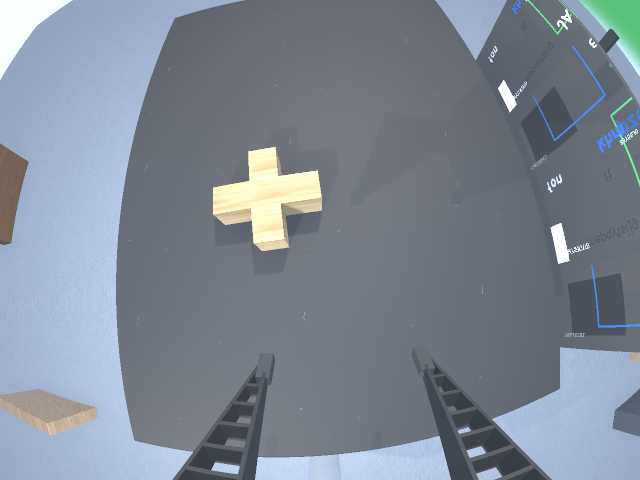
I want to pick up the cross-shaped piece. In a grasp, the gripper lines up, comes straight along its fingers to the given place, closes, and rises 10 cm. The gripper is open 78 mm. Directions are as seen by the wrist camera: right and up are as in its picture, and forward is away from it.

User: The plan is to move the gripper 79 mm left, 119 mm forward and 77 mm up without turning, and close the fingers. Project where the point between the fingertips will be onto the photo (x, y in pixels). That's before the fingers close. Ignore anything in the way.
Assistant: (251, 226)

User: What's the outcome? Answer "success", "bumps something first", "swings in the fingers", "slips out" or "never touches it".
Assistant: success

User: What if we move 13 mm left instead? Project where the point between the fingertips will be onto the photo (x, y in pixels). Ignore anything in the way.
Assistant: (321, 356)

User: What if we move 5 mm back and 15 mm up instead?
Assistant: (345, 335)

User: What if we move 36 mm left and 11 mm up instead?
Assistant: (279, 337)

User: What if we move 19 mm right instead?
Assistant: (378, 355)

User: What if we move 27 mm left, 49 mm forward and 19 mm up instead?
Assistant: (300, 304)

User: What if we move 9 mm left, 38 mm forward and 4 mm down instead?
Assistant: (326, 339)

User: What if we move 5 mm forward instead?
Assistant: (343, 353)

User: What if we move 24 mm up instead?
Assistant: (345, 316)
